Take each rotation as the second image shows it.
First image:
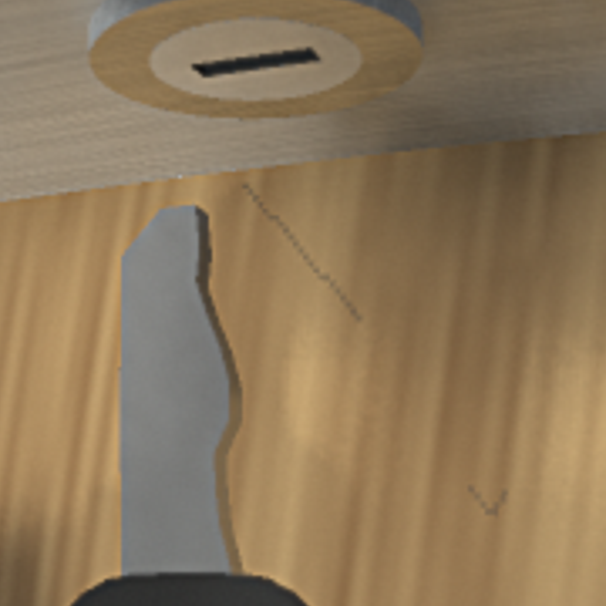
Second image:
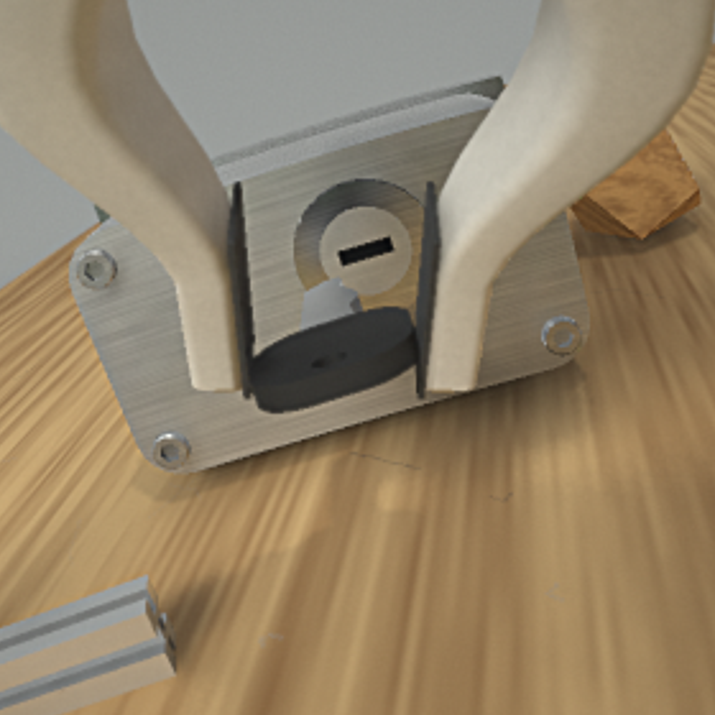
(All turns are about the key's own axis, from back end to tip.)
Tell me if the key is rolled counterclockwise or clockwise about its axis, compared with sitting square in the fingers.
counterclockwise

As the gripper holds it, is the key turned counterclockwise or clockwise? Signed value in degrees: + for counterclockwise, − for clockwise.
+19
